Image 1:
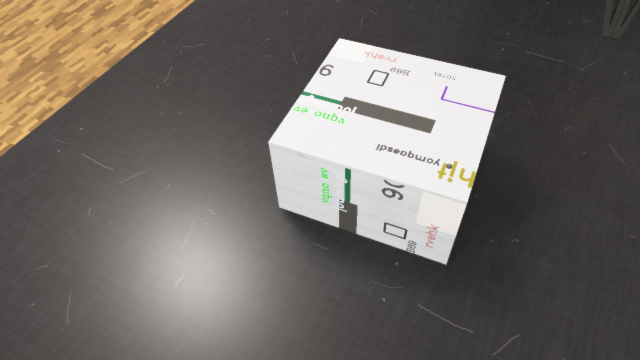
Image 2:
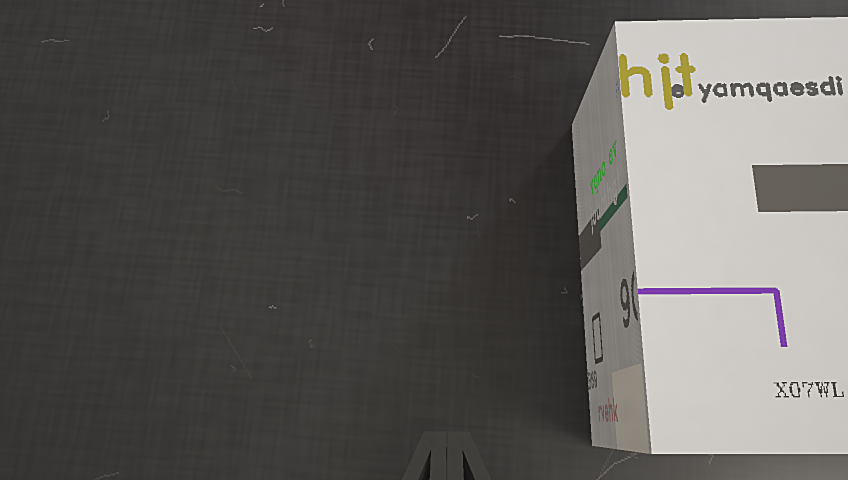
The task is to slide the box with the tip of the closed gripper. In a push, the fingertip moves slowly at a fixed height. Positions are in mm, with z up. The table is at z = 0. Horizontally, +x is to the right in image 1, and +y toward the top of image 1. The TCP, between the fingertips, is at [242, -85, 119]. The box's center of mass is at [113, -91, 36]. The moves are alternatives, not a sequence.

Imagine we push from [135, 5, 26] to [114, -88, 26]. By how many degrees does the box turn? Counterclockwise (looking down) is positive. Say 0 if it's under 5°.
0

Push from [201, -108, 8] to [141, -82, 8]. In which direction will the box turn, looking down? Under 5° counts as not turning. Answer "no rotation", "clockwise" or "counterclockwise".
counterclockwise

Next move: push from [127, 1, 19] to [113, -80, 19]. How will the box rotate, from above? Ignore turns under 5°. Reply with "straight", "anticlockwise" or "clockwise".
straight

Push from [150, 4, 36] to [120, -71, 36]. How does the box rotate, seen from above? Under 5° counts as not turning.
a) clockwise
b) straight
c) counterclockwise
b

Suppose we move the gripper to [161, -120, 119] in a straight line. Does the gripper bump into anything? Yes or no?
No

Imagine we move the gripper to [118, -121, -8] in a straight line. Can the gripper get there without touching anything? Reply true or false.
false

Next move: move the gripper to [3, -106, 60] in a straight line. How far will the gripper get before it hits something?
About 188 mm
